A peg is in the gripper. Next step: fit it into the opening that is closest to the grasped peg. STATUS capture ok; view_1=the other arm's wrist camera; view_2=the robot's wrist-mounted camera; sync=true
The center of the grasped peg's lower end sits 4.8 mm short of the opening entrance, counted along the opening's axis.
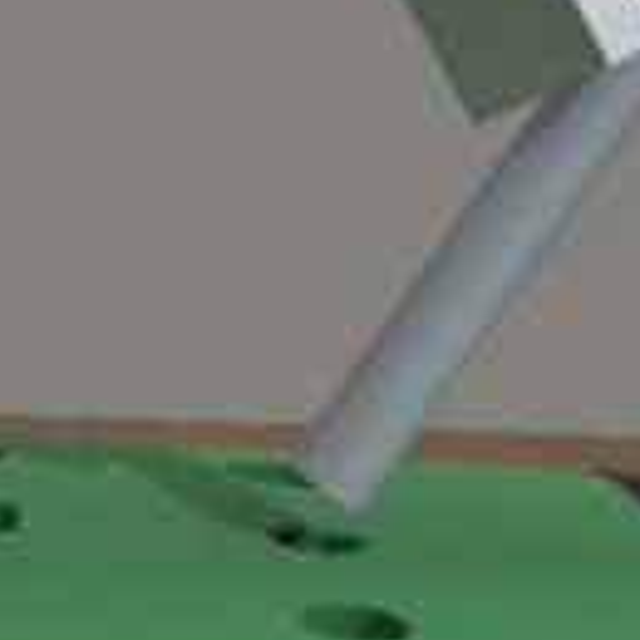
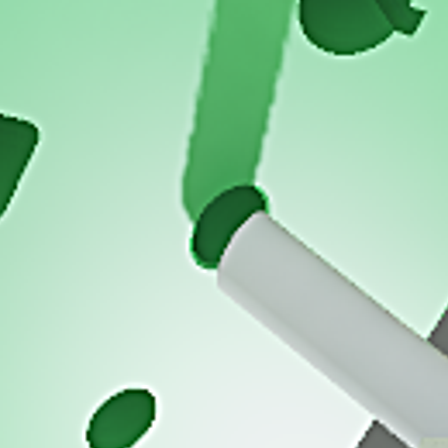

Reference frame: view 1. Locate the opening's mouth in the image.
x=317, y=538

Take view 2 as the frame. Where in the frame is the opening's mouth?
x=230, y=227

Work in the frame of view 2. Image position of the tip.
x=242, y=251

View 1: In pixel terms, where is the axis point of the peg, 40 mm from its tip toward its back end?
x=578, y=126

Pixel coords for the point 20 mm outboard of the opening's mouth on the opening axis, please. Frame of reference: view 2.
x=278, y=331

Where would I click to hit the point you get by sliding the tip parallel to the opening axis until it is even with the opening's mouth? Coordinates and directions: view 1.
x=318, y=538

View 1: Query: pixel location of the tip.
x=323, y=487

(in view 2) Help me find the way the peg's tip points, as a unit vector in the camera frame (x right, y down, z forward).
[-0.74, -0.60, 0.29]

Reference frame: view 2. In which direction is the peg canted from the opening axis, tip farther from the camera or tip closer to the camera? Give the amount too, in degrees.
closer, 21°

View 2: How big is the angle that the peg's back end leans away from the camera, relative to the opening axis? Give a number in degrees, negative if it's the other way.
21

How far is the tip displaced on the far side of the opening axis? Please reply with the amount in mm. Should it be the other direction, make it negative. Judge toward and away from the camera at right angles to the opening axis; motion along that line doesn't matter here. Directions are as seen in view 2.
0.1

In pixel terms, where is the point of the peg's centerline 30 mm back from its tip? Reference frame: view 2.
x=425, y=399

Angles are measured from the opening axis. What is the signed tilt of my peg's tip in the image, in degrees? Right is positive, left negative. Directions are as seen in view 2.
-24°

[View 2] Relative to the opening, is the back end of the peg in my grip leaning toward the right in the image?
Yes

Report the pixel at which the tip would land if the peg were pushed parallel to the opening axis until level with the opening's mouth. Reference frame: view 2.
x=231, y=227

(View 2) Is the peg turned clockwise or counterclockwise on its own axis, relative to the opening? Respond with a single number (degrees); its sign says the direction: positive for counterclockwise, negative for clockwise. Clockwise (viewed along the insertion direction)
8

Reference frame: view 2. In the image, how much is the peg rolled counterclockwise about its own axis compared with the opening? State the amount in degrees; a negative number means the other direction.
8

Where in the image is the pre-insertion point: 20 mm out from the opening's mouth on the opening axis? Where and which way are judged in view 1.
x=335, y=322

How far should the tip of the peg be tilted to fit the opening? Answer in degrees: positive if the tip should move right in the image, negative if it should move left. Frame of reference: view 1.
+30°

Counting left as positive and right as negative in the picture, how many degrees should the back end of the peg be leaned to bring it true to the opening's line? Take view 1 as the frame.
30°

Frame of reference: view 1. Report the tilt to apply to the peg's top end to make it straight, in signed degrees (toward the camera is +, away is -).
+8°

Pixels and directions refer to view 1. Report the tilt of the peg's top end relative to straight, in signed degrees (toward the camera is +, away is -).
-8°
